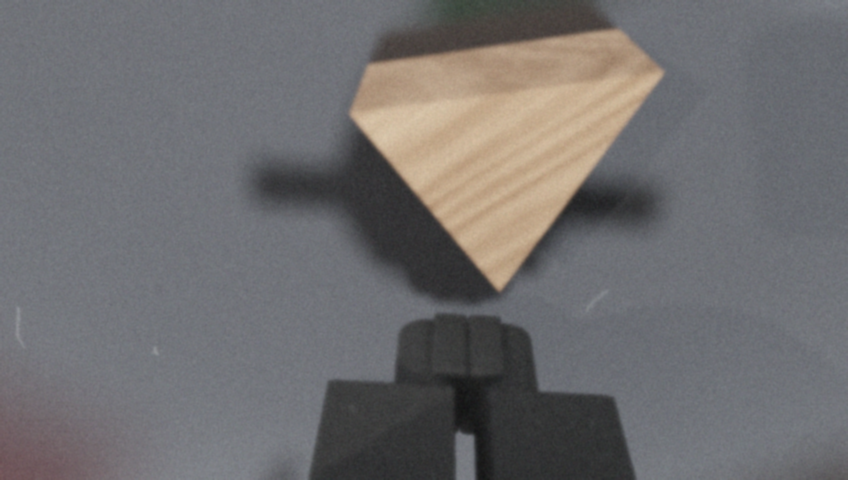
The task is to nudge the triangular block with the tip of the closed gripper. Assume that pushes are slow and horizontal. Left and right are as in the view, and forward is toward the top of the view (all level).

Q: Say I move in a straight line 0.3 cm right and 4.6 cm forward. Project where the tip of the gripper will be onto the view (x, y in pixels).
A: [494, 150]

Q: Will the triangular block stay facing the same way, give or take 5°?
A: No
